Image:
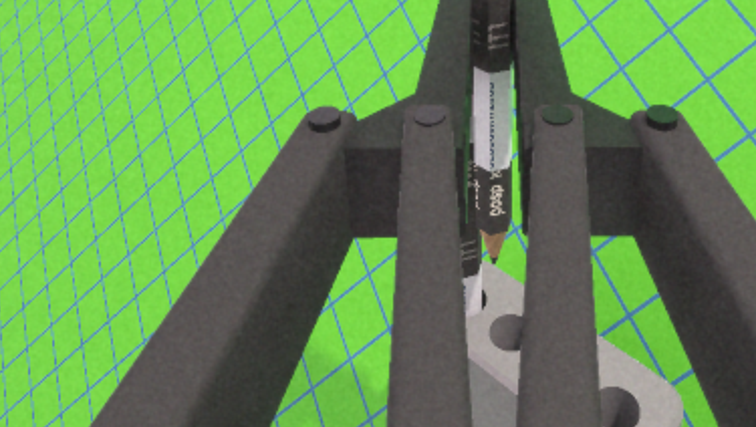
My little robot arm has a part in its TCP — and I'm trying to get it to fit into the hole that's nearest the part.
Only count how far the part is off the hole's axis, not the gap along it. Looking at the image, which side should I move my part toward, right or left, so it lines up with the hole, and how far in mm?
Right, 4 mm
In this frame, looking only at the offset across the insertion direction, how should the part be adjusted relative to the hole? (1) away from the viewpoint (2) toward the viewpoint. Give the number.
2
